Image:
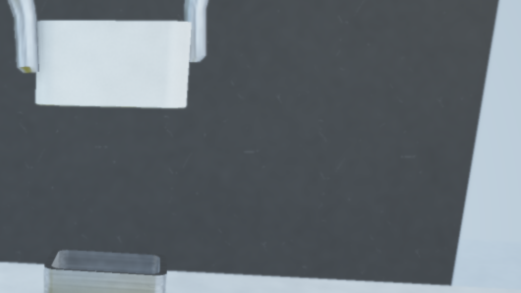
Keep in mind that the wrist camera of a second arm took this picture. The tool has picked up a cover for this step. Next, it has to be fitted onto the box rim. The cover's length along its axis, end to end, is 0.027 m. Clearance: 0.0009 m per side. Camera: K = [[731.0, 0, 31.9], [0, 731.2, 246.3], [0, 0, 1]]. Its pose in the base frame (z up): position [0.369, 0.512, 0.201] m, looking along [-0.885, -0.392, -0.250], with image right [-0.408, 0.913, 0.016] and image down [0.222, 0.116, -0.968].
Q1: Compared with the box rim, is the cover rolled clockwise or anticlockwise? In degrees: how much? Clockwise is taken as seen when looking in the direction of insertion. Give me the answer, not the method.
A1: 0°

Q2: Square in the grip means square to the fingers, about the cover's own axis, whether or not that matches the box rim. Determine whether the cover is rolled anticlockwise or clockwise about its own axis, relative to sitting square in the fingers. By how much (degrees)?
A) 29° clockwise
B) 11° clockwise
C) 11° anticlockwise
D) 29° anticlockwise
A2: A

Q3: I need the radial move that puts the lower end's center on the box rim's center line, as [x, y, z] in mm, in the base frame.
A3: [-0.2, 0.7, 0.0]

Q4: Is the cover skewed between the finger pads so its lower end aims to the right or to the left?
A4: left

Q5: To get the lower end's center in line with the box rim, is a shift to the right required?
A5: yes

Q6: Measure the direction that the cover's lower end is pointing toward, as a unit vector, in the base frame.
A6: [0.00, 0.00, -1.00]

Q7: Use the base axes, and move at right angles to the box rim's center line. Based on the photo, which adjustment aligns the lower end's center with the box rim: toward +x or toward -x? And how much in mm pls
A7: 0 mm

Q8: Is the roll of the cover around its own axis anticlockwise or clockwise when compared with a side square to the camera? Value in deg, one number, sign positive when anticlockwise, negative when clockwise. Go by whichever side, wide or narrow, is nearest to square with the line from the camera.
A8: -3

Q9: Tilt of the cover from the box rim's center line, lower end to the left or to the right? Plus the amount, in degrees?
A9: 0°

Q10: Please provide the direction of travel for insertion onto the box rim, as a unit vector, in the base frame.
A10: [0.00, 0.00, -1.00]
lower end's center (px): [111, 103]
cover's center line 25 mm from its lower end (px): [114, 29]
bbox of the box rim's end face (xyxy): [42, 247, 167, 276]
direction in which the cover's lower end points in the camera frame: [-0.01, 0.97, 0.25]
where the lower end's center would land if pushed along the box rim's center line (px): [104, 261]
